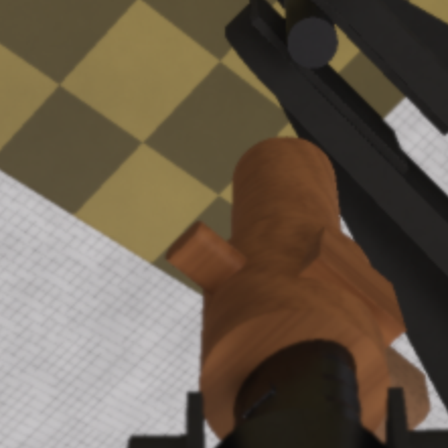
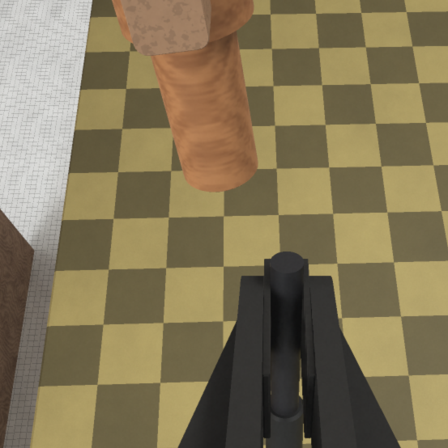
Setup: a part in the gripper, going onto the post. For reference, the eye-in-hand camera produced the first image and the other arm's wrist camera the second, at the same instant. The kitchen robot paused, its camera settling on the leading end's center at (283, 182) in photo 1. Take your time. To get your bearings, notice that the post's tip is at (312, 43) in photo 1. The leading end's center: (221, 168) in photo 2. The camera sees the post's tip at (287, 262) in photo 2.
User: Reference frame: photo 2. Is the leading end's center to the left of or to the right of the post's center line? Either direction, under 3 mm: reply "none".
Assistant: left

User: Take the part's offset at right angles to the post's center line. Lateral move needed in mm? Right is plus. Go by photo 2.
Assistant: 10 mm

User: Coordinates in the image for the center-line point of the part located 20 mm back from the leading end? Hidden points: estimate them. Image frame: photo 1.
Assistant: (288, 278)

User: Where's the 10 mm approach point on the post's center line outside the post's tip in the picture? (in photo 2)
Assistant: (287, 214)

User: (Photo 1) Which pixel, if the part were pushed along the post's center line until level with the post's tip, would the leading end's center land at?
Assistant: (281, 130)

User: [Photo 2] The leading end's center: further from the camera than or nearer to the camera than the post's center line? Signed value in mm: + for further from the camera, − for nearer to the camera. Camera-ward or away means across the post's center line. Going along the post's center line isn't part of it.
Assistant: -4

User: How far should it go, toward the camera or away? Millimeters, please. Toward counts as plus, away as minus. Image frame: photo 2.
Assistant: -4 mm

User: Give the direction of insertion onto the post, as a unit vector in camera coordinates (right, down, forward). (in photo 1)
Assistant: [0.00, -0.37, 0.93]

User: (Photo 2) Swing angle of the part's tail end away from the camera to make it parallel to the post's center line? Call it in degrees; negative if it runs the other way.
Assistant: +7.1

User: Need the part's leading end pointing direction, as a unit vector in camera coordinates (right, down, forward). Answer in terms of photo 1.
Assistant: [-0.01, -0.52, 0.85]

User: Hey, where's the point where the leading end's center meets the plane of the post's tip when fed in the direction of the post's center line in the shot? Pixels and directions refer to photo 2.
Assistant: (228, 280)

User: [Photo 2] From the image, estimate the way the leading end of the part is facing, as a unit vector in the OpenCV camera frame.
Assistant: [0.11, 0.71, 0.70]

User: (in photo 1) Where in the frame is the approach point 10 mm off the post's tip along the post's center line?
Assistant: (315, 61)

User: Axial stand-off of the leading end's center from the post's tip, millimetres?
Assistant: 21 mm

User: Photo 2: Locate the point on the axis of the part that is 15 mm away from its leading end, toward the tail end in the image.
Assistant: (200, 75)
